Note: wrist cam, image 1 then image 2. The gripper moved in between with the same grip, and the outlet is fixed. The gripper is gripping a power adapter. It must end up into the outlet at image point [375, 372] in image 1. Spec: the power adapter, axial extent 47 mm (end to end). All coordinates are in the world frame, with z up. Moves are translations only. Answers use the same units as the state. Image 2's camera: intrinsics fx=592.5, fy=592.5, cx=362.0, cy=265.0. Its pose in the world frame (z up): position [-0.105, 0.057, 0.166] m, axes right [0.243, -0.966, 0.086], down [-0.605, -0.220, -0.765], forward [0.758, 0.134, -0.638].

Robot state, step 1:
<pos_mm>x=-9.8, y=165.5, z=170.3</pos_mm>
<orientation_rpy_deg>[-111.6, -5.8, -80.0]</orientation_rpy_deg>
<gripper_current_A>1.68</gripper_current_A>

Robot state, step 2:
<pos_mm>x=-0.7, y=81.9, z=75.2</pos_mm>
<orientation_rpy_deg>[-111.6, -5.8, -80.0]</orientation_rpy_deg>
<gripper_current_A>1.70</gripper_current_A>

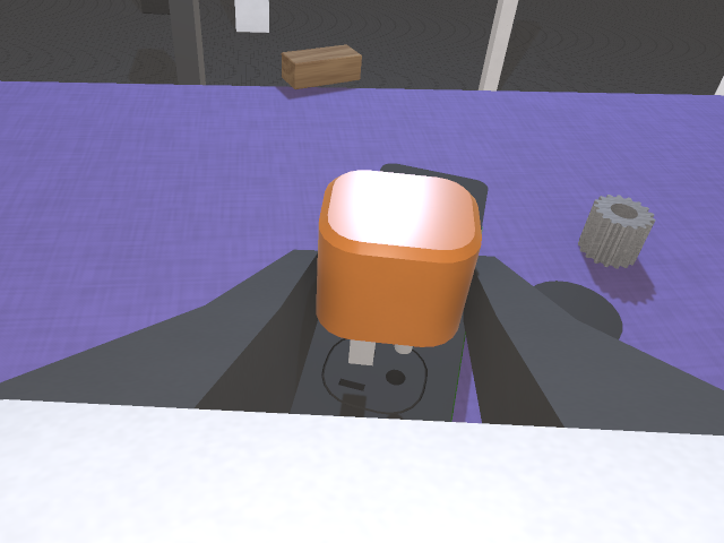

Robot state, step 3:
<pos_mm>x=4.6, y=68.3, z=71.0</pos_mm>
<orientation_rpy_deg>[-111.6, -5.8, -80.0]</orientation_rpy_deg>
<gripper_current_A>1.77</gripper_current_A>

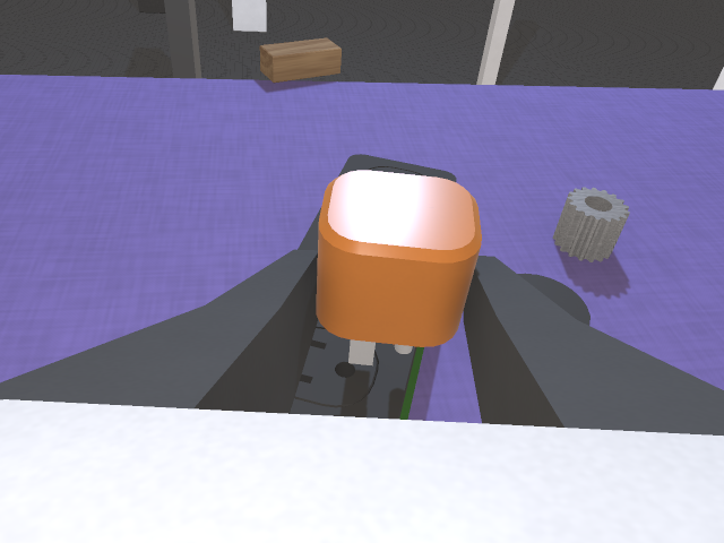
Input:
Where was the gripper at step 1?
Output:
x=-9.8, y=165.5, z=170.3
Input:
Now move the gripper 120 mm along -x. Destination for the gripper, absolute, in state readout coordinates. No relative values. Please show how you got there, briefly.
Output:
Now at x=4.6, y=68.3, z=71.0
Move by x=-120.0, y=0.0, z=0.0
x: 4.6 - 120.0 = -115.4
y: 68.3 + 0.0 = 68.3
z: 71.0 + 0.0 = 71.0
Answer: x=-115.4, y=68.3, z=71.0
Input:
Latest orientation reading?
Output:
[-111.6, -5.8, -80.0]
